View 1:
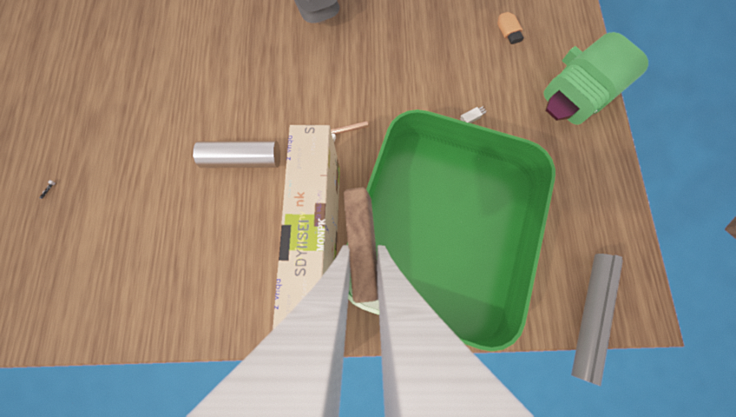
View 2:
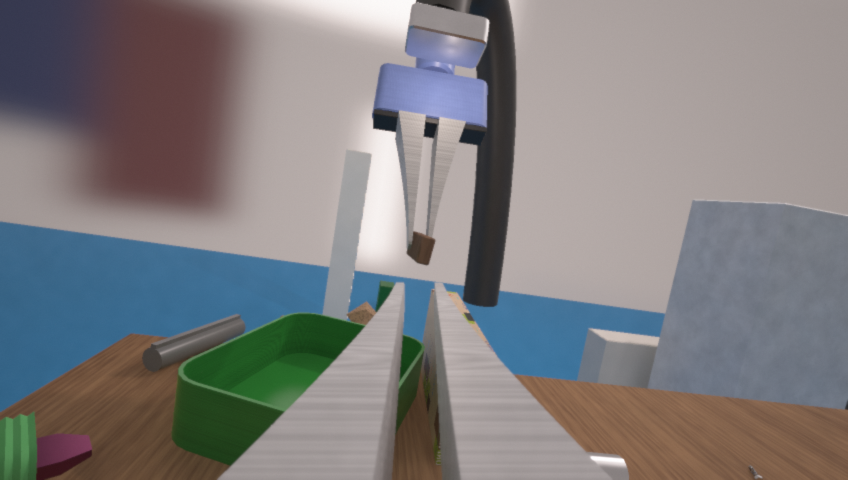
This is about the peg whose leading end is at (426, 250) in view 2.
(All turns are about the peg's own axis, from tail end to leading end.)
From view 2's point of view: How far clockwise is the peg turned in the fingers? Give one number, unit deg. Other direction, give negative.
+7.9
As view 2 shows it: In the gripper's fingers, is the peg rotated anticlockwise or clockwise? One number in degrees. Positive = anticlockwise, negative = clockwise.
-7.9
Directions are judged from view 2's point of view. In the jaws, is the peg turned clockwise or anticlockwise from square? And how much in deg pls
Clockwise, 7.9 deg
